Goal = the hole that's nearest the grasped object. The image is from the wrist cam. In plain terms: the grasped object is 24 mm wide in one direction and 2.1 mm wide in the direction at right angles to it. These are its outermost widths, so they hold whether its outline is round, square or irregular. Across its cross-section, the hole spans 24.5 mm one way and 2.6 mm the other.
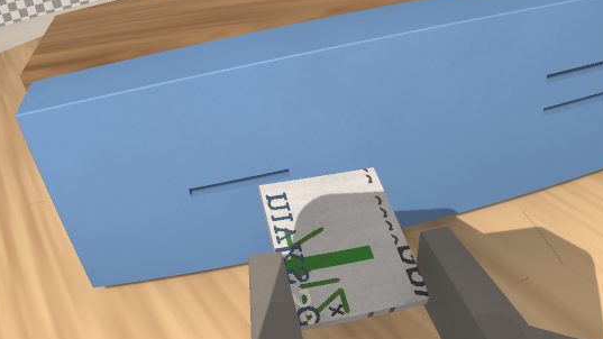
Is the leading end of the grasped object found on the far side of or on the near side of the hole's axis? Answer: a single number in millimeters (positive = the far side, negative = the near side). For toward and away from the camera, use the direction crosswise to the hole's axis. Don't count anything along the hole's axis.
-10

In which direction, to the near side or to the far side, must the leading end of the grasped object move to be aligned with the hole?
far side

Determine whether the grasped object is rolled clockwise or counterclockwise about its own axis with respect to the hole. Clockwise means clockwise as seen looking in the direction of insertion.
clockwise

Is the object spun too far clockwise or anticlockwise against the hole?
clockwise

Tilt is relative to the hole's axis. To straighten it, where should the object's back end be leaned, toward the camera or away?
It should be leaned toward the camera.
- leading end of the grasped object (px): (317, 179)
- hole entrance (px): (239, 183)
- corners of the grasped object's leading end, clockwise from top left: (258, 184), (373, 166), (371, 173), (258, 191)
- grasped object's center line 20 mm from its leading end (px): (344, 259)
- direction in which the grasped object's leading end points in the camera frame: [-0.08, -0.62, 0.78]
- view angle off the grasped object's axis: 49 deg
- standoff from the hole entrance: 19 mm
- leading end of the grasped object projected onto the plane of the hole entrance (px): (299, 131)
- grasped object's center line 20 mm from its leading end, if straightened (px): (341, 246)
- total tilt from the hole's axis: 11 deg
